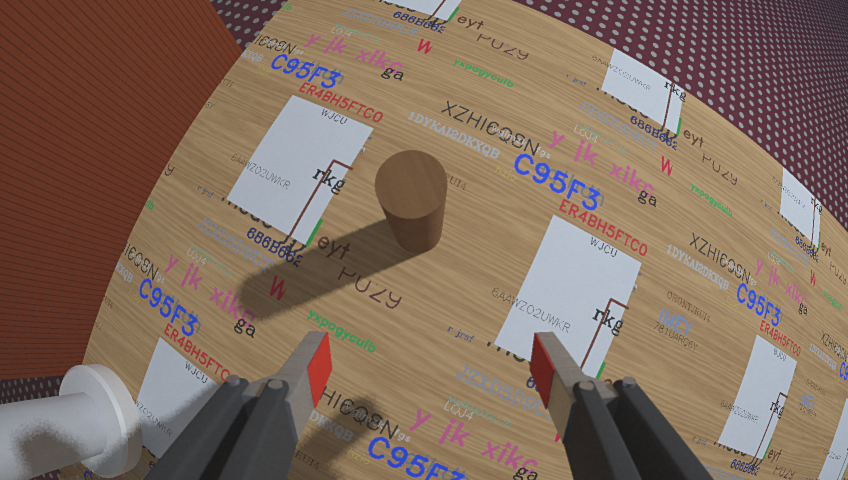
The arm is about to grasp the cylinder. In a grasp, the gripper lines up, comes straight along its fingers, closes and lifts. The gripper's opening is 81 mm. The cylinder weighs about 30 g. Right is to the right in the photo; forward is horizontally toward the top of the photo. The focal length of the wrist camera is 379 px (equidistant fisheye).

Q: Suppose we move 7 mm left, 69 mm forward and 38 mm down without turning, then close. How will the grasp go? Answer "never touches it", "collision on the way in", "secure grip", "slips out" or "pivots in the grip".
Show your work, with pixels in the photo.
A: Open fingertips: (339, 210) and (494, 210)
Their height above the table: 30 mm
Way in: clear.
The fingers overlap it by 53 mm from their tips.
Width at the pads: 27 mm
Once gripped, the pads press on it head-on.
Weight: about 30 g
Center of mass: (415, 211)
The pads can hold that.
Answer: secure grip
